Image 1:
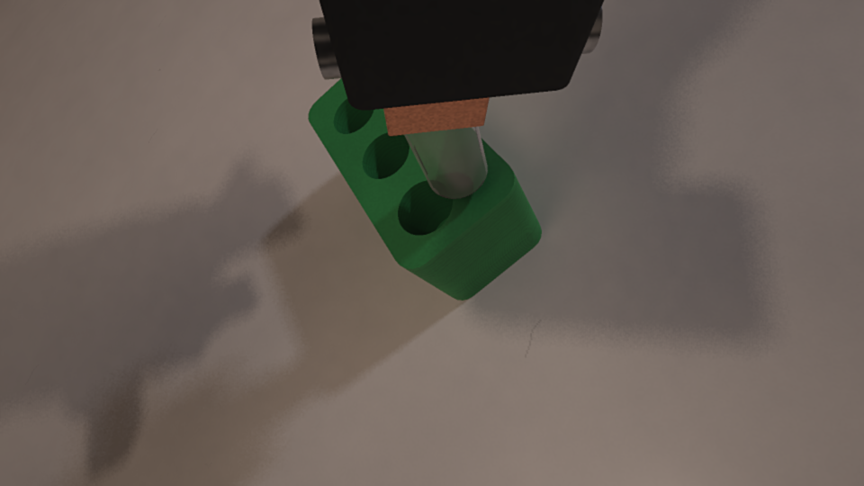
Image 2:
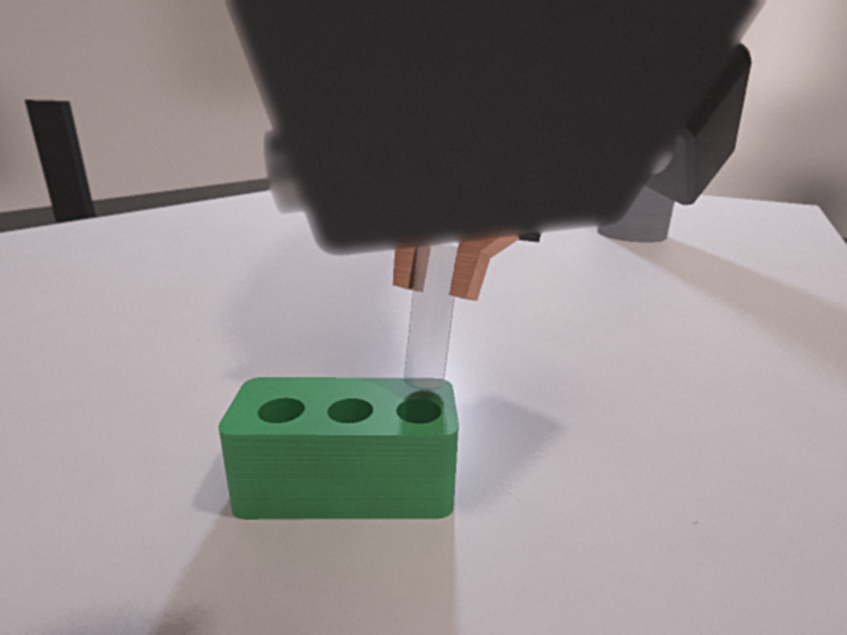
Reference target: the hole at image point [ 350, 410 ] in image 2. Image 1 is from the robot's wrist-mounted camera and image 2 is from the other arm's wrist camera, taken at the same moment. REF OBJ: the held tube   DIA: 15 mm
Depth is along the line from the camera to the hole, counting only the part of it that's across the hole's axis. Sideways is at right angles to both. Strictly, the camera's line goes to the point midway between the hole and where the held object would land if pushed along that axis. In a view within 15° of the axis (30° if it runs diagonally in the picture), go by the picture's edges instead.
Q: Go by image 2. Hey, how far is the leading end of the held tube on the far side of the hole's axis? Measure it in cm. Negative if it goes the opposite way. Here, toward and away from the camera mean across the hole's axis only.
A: 1.1
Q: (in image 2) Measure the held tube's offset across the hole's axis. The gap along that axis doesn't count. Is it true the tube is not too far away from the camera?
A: No
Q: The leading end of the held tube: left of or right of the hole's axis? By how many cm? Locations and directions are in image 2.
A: right, 2.6 cm
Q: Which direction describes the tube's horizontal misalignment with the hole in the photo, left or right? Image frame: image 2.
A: Right
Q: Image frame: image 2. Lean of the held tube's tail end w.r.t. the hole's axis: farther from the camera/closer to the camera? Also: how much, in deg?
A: farther, 8.8 degrees
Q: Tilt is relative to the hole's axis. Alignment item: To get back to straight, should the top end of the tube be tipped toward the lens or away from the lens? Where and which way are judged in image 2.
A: The top end should be tipped 8.8° toward the lens.
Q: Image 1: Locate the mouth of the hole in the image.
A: (385, 155)
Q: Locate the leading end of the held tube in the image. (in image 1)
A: (457, 173)
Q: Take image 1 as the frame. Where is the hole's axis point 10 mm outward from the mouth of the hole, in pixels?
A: (366, 135)
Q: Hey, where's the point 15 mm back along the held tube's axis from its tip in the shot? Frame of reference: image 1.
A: (444, 136)
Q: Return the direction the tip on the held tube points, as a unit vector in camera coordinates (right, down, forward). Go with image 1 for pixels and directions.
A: [0.24, 0.39, 0.89]
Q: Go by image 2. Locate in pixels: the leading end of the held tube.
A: (423, 383)
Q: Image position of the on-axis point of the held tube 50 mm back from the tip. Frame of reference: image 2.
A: (439, 247)
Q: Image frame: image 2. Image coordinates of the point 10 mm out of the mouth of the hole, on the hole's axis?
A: (349, 385)
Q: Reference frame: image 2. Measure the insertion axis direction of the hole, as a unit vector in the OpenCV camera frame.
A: [-0.02, 0.92, 0.39]
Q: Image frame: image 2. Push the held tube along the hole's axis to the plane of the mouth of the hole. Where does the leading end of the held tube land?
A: (423, 392)
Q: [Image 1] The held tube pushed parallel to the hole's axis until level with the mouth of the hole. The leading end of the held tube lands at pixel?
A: (463, 181)
